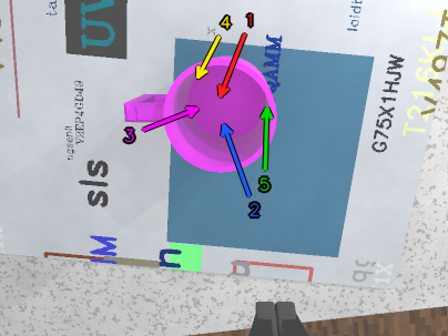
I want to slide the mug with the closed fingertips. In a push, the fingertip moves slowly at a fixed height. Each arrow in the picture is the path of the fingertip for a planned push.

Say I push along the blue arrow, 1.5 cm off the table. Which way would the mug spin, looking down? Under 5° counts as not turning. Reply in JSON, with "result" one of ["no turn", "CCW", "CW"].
{"result": "no turn"}
